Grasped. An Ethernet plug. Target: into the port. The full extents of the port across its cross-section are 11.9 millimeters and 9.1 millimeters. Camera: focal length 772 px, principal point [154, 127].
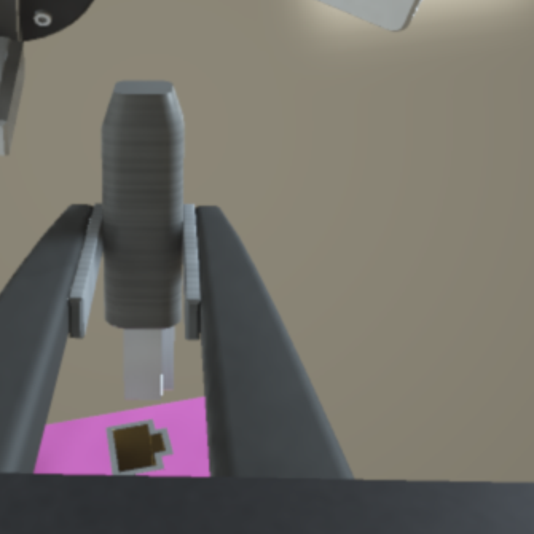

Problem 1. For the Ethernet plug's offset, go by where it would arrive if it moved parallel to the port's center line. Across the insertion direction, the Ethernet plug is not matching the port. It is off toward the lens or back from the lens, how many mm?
Back from the lens, 3 mm.

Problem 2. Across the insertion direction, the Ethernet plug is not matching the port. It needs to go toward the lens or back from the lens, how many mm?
Toward the lens, 3 mm.

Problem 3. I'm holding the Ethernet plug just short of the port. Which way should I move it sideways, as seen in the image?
Left.

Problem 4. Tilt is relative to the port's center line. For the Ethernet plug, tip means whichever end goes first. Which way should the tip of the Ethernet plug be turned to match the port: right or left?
Right

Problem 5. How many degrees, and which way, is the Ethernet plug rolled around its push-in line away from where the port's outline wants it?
9.8° clockwise.

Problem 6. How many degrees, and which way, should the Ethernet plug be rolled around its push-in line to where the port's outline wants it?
9.8° counterclockwise.

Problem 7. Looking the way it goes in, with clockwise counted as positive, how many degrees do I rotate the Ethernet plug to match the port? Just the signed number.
-9.8
